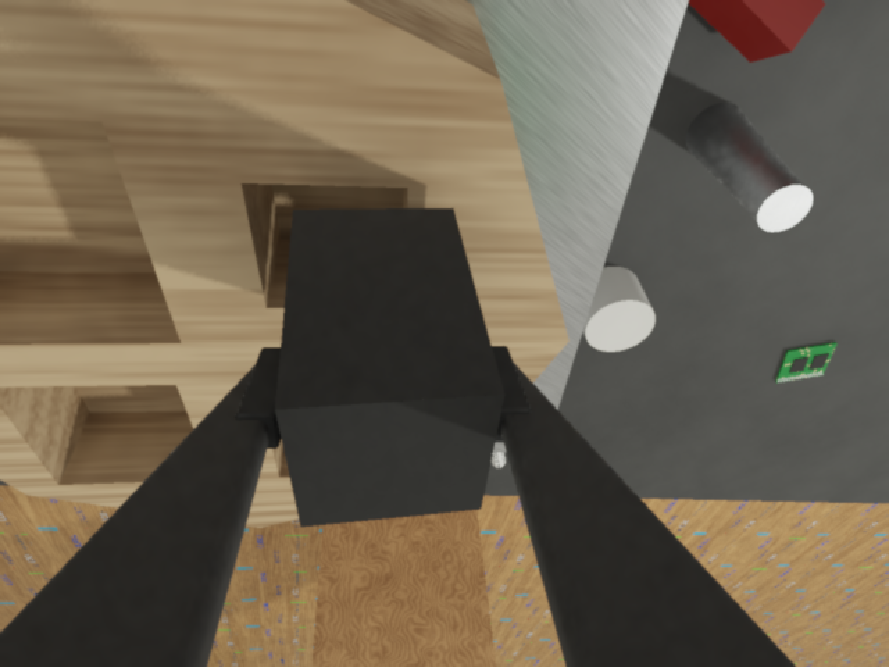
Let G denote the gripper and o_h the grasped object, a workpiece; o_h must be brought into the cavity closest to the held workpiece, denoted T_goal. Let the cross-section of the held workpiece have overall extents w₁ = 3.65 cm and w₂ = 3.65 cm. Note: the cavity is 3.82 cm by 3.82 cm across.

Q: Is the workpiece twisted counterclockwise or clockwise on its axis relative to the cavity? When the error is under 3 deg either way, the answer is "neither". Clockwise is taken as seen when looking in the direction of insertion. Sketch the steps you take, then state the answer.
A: Across its tip, its midline runs from x=301, y=274 to x=448, y=270
Matched to the cavity, that would run from x=301, y=274 to x=448, y=270
So it's rolled about 0°
So: neither

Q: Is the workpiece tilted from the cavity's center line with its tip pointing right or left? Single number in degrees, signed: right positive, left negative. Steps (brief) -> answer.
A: Tip at x=376, y=272
50 mm back along its center line: x=390, y=432
If it were straight, that would be at x=374, y=434
The difference has a component of 16.1 px right
At about 5.28 px/mm, that's 16.1 / 5.28 = 3.0 mm
Its back end leans asin(3.0 / 50) = 3° that way, so its tip points left
So: -3

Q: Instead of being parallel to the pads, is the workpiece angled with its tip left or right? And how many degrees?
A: 4 deg left

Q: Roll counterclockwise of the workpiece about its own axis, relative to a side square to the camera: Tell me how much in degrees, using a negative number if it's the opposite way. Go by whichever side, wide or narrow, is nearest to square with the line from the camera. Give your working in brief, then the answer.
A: Across its tip, its midline runs from x=301, y=274 to x=448, y=270
Square to the camera, that would run from x=302, y=277 to x=448, y=267
So it's rolled about 3° clockwise
So: -3
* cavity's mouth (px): x=331, y=252
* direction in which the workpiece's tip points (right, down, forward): [-0.16, -0.69, 0.70]
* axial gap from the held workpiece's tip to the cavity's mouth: 7.2 mm
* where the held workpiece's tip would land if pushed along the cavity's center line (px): x=376, y=255
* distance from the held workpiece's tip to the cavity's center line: 11.4 mm
